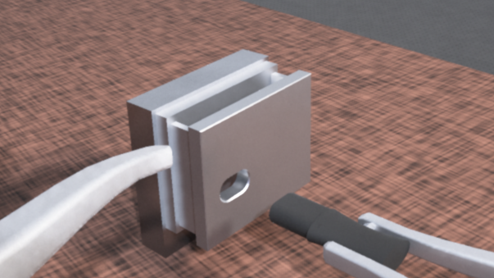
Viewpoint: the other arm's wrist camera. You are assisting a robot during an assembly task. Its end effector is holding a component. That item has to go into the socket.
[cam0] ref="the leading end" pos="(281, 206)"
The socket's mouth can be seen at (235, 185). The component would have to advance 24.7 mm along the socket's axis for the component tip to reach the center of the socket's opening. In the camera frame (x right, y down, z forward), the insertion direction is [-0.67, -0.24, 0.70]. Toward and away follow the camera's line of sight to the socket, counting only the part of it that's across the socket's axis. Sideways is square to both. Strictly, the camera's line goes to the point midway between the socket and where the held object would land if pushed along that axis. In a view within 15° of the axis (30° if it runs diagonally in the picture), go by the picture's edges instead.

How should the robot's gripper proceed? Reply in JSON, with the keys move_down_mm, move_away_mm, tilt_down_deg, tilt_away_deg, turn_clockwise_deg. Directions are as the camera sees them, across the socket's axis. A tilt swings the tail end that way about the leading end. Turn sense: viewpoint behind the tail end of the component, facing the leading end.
{"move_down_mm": 0.0, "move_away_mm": 0.0, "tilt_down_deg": 0, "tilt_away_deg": 0, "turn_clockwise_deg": 0}

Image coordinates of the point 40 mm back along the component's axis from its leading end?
(370, 247)

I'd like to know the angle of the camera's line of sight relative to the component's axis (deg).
59 degrees

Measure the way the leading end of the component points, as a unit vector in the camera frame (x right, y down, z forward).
[-0.67, -0.24, 0.70]

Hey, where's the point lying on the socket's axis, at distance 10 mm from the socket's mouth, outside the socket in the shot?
(253, 194)

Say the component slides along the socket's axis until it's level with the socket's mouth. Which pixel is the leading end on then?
(235, 185)

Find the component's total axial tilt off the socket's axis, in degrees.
0 degrees
